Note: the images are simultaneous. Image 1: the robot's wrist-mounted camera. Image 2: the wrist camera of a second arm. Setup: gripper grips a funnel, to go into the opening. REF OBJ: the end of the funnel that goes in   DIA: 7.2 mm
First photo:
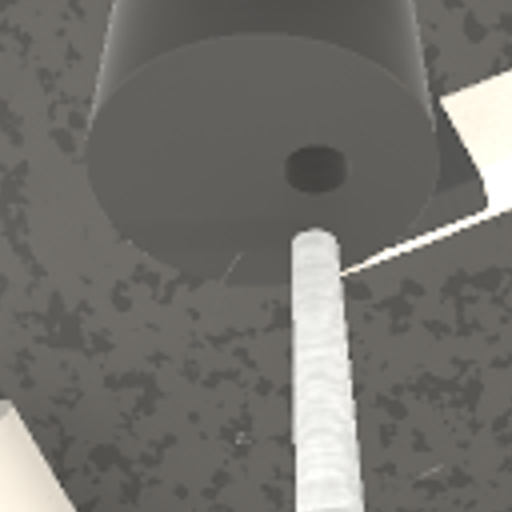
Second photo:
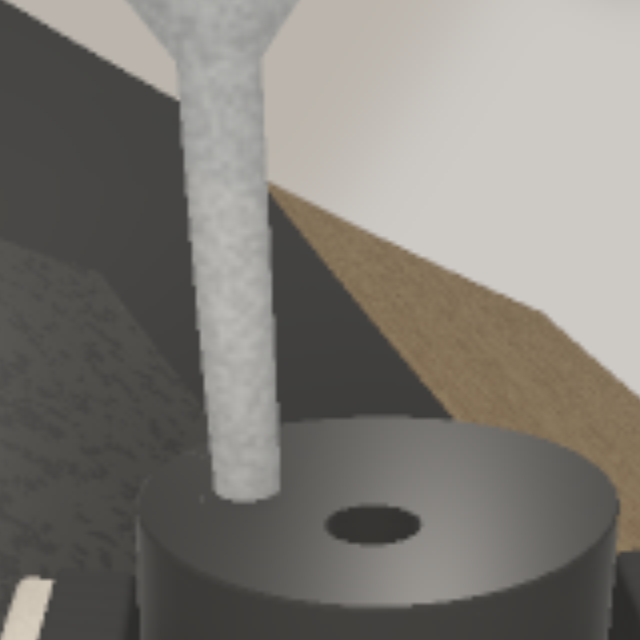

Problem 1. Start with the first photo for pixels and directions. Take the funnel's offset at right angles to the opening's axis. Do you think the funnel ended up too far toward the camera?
No
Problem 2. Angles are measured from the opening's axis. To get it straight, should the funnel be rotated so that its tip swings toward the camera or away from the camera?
Away from the camera
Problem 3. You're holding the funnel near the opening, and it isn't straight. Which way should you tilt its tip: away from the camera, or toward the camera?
away
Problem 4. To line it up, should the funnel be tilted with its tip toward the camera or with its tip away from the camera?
Tilt it 3° with its tip away from the camera.
